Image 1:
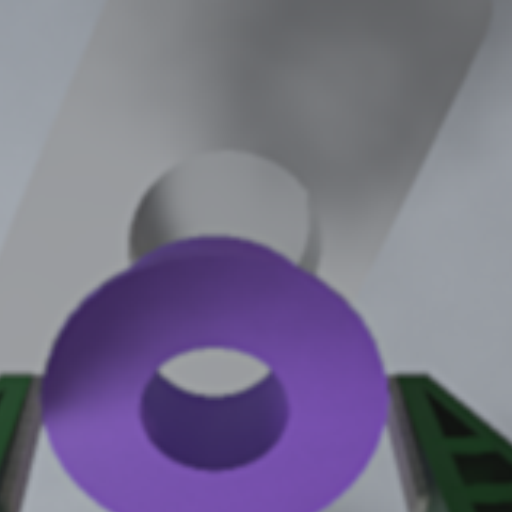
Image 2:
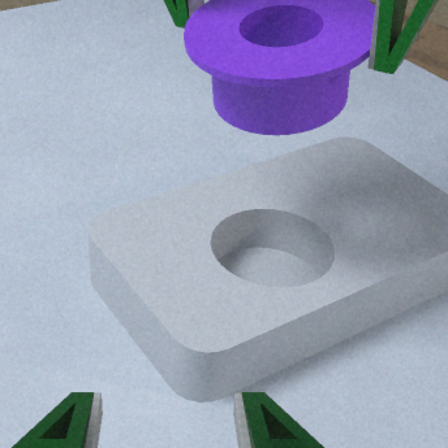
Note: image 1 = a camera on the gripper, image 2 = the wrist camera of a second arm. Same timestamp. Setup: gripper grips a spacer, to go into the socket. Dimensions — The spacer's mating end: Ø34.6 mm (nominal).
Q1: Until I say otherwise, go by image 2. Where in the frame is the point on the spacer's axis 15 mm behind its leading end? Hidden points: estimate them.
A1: (280, 41)
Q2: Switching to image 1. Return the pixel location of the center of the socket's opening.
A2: (225, 246)
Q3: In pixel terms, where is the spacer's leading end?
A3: (214, 339)
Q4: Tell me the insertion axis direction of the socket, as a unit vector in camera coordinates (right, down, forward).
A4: [-0.07, -0.29, 0.96]
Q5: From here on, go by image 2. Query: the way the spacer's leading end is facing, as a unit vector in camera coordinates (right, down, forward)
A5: [0.11, 0.64, 0.76]
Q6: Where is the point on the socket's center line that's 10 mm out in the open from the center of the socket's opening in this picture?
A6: (277, 219)
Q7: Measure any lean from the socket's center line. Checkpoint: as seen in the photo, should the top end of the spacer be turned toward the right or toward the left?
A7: right
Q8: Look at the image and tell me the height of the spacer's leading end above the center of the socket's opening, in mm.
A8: 47.9 mm
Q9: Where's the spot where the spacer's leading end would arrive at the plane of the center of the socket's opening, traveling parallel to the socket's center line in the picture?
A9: (256, 239)
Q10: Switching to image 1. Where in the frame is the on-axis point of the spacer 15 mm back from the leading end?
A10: (214, 395)
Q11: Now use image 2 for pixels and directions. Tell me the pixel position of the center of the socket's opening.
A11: (272, 245)
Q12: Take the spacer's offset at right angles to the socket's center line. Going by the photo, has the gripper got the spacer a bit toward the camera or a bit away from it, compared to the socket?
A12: A bit away from the camera, 1.6 mm.
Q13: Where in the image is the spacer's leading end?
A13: (279, 95)
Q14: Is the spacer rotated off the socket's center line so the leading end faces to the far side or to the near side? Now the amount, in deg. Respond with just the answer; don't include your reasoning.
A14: Far side, 7.1 deg
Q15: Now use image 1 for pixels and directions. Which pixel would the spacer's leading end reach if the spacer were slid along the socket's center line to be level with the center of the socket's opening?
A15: (197, 249)
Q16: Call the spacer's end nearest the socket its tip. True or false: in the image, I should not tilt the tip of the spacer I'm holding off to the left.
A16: False
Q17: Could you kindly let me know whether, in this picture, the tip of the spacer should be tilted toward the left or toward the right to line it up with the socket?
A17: The tip should be tilted toward the left.
